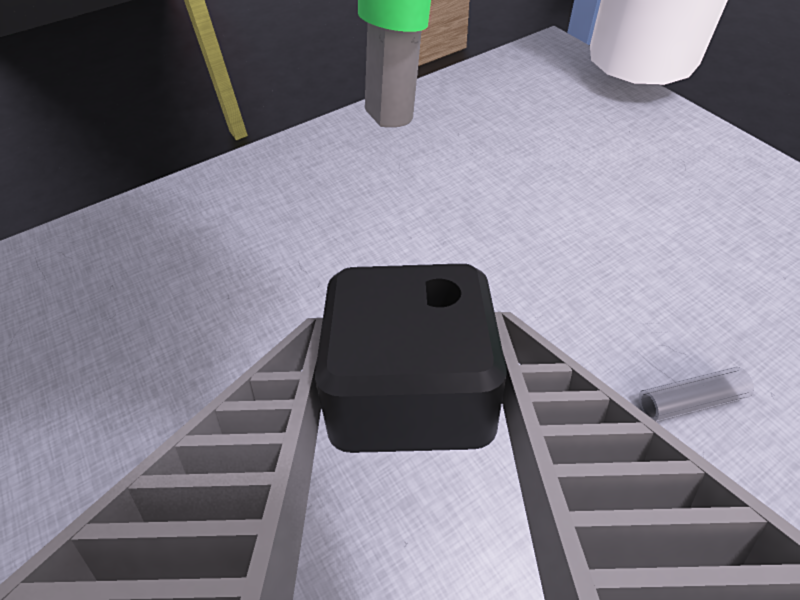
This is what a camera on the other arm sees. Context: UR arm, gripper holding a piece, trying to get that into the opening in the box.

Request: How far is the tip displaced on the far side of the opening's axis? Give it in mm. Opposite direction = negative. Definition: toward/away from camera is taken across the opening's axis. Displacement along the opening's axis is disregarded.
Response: -0.6

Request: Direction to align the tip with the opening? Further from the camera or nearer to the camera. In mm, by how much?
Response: further, 0.6 mm

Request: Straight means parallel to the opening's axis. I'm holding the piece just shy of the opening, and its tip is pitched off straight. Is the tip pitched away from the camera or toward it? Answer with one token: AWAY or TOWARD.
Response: TOWARD

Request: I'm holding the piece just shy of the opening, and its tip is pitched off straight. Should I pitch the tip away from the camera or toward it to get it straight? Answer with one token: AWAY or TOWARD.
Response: AWAY

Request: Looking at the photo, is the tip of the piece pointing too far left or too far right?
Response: It's pointing too far left.

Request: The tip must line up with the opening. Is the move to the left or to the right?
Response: right

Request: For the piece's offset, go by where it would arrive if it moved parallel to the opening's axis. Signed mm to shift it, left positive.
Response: -6.9 mm

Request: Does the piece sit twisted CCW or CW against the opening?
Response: It sits twisted 22.0° CCW.

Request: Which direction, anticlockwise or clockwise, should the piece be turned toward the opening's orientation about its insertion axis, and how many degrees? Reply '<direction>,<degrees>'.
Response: clockwise,22.0
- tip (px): [386, 117]
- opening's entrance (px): [439, 292]
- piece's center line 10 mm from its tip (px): [391, 26]
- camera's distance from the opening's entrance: 8.3 cm
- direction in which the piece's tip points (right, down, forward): [-0.08, 0.76, 0.65]
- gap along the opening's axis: 29.0 mm
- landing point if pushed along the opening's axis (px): [395, 295]
